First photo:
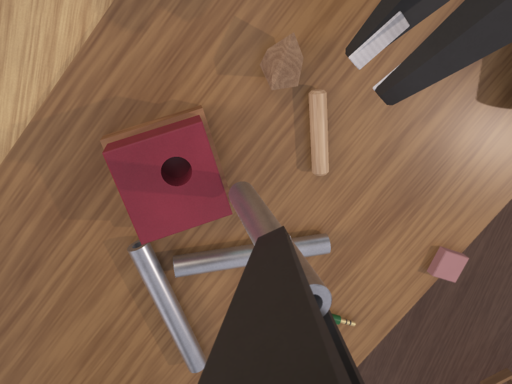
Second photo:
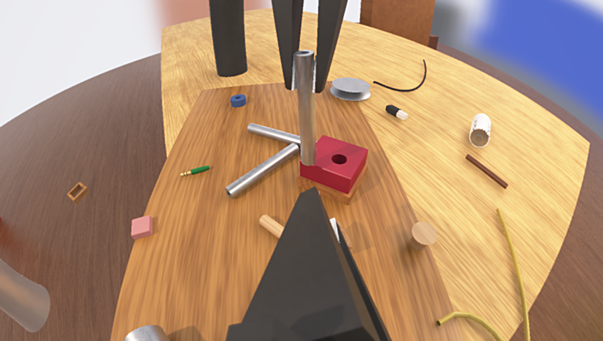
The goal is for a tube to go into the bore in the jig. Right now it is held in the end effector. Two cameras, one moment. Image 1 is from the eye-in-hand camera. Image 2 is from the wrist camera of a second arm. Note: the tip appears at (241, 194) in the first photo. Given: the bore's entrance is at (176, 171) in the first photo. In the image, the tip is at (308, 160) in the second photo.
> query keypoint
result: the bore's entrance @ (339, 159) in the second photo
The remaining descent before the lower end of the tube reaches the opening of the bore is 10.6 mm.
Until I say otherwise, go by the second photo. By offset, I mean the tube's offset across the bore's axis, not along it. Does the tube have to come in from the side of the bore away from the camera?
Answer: No
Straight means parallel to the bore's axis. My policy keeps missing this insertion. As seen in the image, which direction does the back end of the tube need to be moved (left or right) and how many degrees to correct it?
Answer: Right, 2 degrees
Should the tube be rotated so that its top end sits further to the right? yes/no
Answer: yes
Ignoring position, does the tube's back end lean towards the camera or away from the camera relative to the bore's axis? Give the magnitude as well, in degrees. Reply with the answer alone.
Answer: Towards, 2 degrees
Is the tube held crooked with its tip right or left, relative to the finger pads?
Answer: Right
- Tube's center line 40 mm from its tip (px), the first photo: (261, 224)
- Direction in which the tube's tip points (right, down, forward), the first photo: [-0.24, -0.33, 0.91]
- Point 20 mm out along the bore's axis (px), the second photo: (341, 142)
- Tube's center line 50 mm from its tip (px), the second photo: (307, 113)
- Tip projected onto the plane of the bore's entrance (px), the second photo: (308, 169)
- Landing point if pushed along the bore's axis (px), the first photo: (238, 187)
